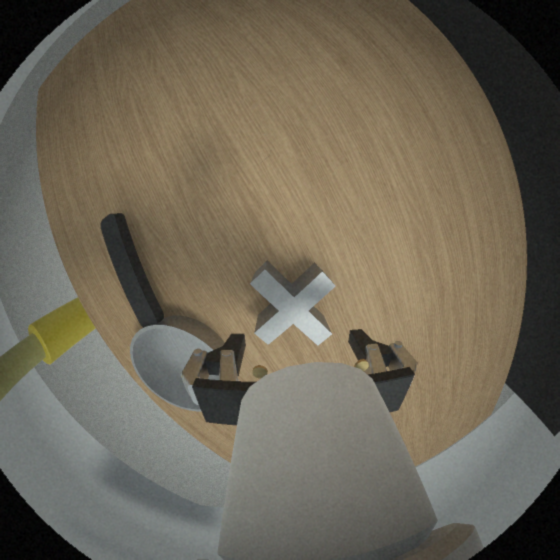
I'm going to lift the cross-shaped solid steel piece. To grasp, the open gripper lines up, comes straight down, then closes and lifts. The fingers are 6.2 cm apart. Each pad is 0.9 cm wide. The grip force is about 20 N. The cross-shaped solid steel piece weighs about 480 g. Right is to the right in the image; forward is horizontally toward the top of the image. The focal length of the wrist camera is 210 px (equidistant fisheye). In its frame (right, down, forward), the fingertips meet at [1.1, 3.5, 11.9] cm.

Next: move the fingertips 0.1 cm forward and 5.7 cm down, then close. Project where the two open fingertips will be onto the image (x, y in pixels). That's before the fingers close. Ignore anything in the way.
[255, 301] and [329, 299]

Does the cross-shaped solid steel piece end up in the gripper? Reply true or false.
true

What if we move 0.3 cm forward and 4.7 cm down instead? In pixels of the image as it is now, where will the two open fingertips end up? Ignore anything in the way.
[253, 304] and [331, 302]

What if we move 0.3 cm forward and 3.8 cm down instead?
[252, 309] and [334, 306]

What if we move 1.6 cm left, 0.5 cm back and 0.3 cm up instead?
[218, 349] and [323, 348]
